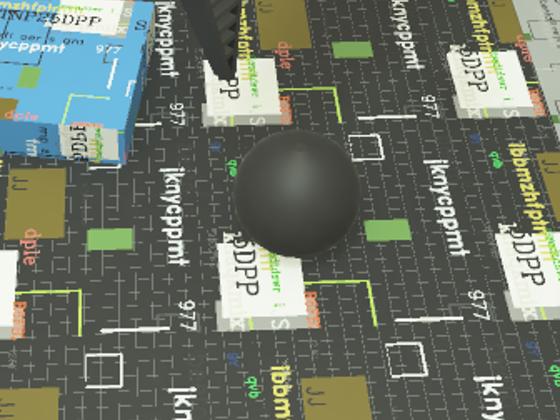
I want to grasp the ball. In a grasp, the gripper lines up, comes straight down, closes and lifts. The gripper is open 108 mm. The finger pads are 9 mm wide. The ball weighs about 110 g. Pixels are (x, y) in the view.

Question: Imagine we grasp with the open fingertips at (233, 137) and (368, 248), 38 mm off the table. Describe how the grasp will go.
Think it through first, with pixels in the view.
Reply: Way in: clear.
The fingers overlap it by 31 mm from their tips.
Width at the pads: 69 mm
Once gripped, the pads press on it about 10° from head-on.
Weight: about 110 g
Center of mass: (296, 193), 2 mm horizontally from the middle of where it's gripped
The pads can hold that.
Answer: It's held firmly, and lifts cleanly.
